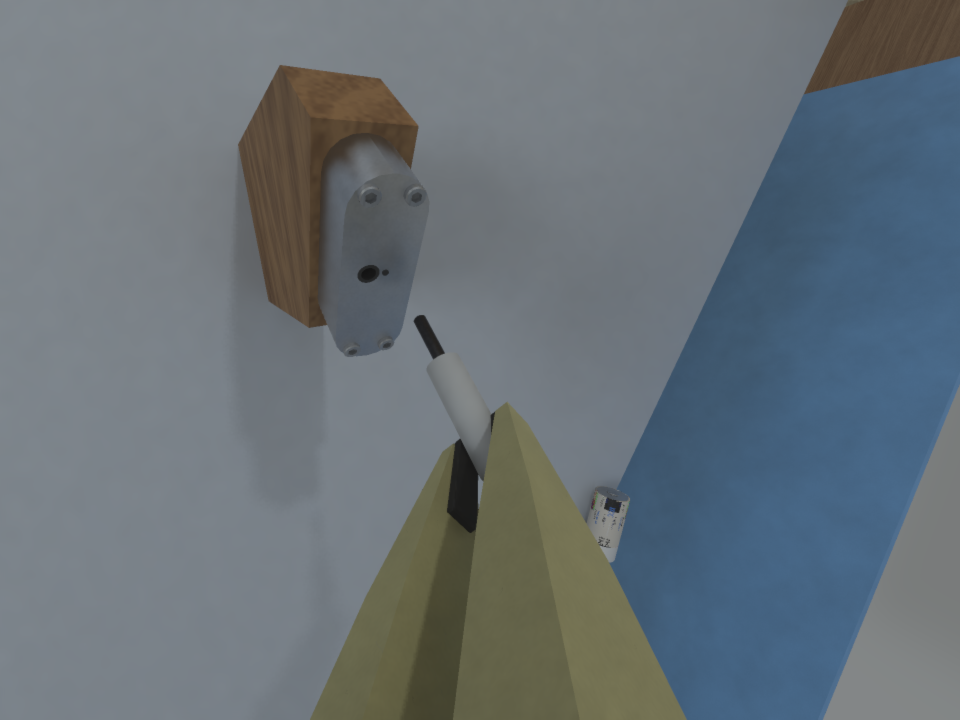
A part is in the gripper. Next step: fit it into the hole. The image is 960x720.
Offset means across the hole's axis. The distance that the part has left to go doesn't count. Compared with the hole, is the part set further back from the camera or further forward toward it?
Further back
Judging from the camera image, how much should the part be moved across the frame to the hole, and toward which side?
6.7 mm toward the left
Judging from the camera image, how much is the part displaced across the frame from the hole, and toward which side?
6.7 mm toward the right
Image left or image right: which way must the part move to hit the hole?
Image left
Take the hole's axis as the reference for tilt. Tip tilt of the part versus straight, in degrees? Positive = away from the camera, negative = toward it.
-2°
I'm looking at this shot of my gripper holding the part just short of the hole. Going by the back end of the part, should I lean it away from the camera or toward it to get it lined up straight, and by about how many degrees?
Toward the camera, 2°
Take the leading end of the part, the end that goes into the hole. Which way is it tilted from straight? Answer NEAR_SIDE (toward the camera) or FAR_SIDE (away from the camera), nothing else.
NEAR_SIDE
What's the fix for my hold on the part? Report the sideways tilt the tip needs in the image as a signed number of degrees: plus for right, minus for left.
-2°
